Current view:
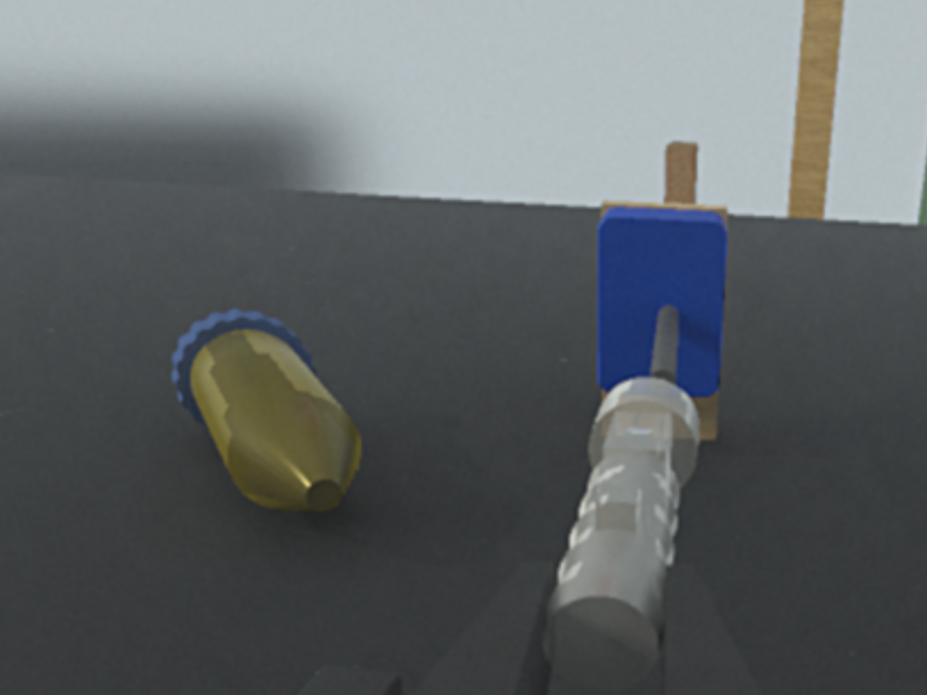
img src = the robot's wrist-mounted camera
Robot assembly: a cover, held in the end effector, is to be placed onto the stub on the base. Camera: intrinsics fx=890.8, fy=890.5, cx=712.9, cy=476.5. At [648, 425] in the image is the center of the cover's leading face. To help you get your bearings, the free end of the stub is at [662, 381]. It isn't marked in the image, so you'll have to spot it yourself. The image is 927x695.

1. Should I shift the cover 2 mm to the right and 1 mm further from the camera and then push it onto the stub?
Yes. It's already straight, so go ahead.

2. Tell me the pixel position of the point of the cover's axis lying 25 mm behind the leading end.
[635, 487]

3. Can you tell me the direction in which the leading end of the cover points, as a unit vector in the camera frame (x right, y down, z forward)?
[0.01, -0.41, 0.91]

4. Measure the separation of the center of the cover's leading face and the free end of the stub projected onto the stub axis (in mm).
29

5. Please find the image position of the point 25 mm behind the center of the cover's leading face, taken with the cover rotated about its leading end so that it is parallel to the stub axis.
[641, 486]

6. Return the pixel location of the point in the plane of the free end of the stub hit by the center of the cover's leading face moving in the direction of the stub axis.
[654, 375]

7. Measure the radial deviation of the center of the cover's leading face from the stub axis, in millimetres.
2
